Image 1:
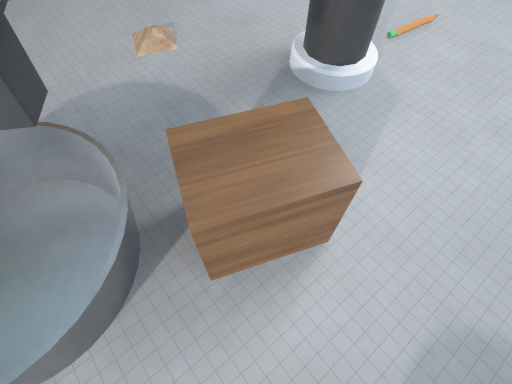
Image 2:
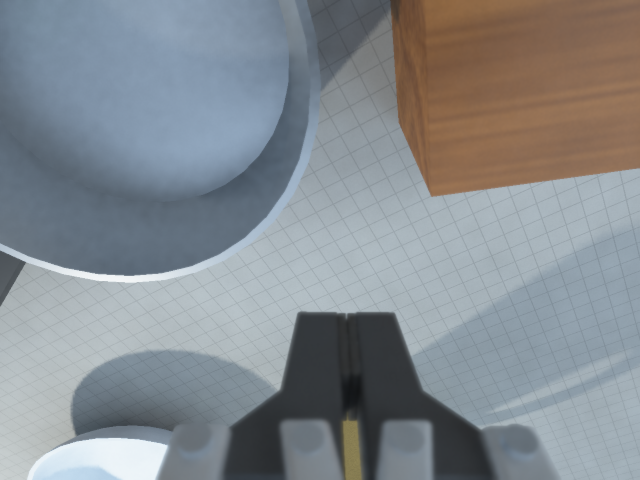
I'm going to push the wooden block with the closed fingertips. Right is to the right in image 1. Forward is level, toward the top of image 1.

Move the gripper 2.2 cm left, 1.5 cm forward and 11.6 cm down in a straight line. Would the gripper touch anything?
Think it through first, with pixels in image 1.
Path of the gripper's tip: (0, 111) to (115, 244)
Height above the table: 14.4 cm to 2.8 cm
After 9.5 cm, a finger hits the pan at (114, 241).
Answer: Yes
